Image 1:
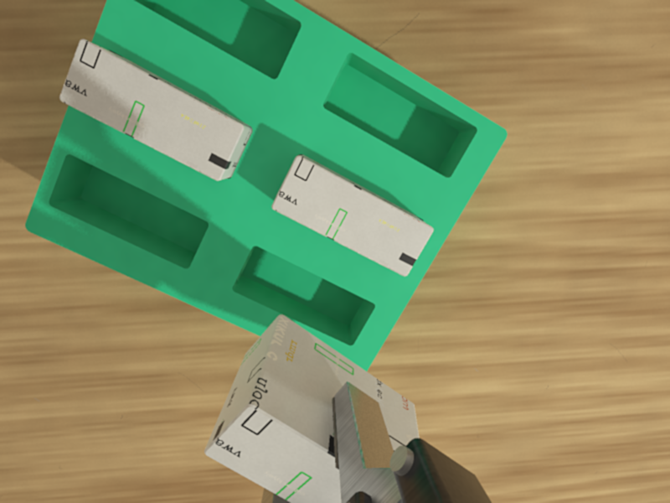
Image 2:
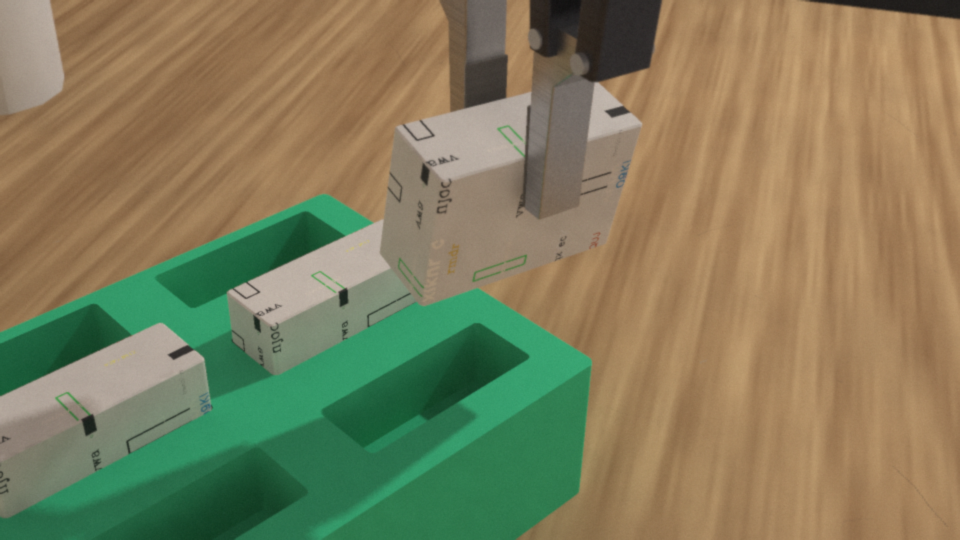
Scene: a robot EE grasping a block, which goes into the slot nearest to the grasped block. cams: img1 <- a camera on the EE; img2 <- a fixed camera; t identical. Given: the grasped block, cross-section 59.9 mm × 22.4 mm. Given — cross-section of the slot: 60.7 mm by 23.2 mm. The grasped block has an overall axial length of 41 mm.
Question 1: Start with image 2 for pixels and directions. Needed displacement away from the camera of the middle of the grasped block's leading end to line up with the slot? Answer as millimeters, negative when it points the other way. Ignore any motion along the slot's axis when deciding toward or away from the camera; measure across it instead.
-5.4

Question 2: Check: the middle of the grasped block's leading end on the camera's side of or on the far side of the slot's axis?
Far side

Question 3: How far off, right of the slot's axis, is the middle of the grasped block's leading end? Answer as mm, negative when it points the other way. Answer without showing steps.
18.0

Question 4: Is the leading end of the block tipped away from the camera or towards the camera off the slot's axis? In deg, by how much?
Away, 9 degrees

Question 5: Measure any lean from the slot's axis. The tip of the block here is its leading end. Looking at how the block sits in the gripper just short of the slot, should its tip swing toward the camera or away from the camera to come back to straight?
Its tip should swing 9° toward the camera.

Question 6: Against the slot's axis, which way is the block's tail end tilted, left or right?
Right

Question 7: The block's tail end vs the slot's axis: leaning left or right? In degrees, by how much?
Right, 7 degrees

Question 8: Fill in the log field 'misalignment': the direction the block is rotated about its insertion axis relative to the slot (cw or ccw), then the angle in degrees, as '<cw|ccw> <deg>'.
cw 10

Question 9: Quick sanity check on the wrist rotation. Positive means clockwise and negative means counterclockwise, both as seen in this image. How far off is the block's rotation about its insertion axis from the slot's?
10°
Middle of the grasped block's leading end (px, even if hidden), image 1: x=331, y=379
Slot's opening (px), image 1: x=304, y=297
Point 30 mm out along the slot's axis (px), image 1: x=301, y=325
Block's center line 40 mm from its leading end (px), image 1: x=320, y=482
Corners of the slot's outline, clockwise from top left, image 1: x=253, y=244, x=376, y=304, x=352, y=346, x=231, y=290
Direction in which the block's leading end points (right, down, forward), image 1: [0.05, -0.41, 0.91]
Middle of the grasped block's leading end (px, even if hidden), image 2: x=495, y=248
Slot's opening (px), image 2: x=428, y=383
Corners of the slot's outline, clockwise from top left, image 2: x=317, y=411, x=477, y=321, x=532, y=356, x=371, y=455
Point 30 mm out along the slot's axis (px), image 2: x=428, y=297
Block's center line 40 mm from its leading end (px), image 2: x=521, y=127
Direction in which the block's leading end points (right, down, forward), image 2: [-0.15, 0.72, 0.68]
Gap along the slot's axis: 42.9 mm
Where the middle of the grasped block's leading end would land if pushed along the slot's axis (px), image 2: x=491, y=371
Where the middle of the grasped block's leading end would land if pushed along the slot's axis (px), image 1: x=329, y=329

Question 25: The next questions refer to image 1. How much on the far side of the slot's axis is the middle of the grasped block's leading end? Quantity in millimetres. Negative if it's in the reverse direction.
15.0

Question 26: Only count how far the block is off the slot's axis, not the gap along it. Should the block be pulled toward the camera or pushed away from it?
pulled
